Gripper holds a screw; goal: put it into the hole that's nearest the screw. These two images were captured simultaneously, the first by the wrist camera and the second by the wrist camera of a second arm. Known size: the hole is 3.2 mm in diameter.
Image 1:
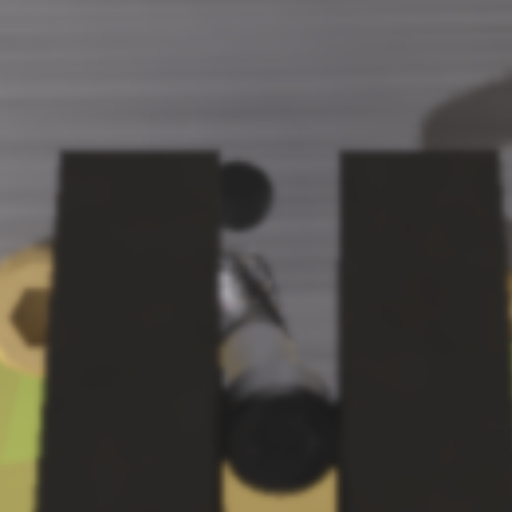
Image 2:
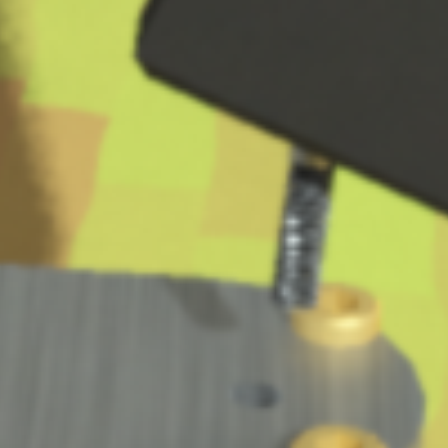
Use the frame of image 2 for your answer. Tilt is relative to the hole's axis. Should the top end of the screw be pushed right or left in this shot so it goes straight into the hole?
Left.
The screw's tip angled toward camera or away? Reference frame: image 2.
toward
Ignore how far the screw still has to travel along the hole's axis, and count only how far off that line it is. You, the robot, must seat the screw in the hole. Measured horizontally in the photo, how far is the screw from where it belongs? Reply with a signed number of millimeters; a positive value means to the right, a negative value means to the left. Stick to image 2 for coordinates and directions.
+1.8 mm
